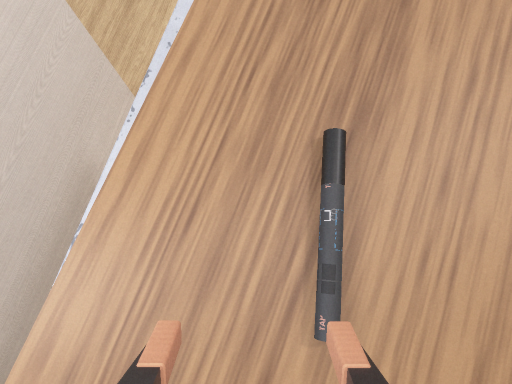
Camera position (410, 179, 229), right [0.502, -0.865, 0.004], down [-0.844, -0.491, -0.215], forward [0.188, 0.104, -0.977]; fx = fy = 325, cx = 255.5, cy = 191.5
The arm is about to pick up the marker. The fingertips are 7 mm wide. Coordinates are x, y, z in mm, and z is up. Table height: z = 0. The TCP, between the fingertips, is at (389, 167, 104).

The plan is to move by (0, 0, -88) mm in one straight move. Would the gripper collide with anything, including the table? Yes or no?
No

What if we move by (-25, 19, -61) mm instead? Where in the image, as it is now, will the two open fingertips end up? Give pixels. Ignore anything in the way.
(151, 332) and (249, 332)

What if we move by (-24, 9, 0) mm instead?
(122, 380) and (271, 380)

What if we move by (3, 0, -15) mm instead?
(193, 317) and (321, 318)

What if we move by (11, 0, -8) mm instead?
(201, 302) and (334, 302)
